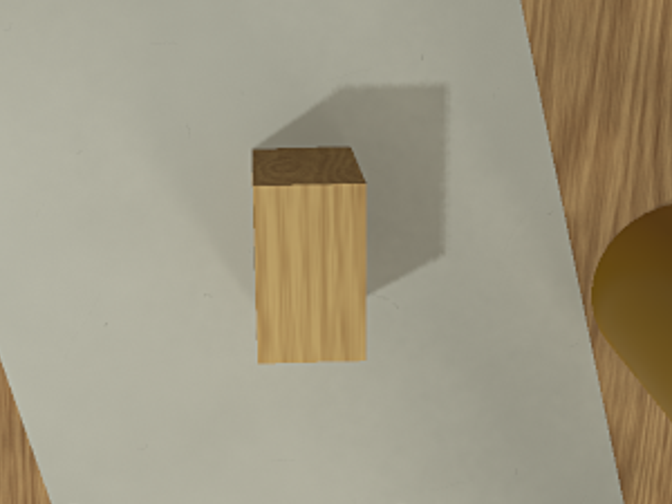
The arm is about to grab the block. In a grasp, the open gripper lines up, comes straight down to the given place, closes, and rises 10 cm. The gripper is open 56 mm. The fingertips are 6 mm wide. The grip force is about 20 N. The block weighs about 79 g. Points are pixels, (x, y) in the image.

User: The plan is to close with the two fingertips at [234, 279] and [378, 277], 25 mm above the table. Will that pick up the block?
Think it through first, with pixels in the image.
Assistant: Way in: clear.
The fingers overlap it by 23 mm from their tips.
Width at the pads: 39 mm
Once gripped, the pads press on it head-on.
Weight: about 79 g
Center of mass: [306, 250], 11 mm horizontally from the middle of where it's gripped
The pads can hold that.
Answer: Yes
